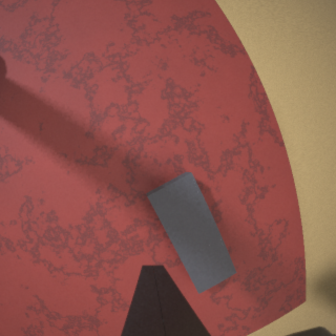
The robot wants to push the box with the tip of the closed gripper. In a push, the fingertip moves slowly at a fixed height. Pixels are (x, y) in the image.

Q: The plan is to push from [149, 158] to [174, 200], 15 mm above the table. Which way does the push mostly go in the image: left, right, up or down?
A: down

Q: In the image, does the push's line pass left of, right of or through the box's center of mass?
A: Through it

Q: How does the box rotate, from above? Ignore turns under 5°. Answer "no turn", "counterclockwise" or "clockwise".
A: no turn
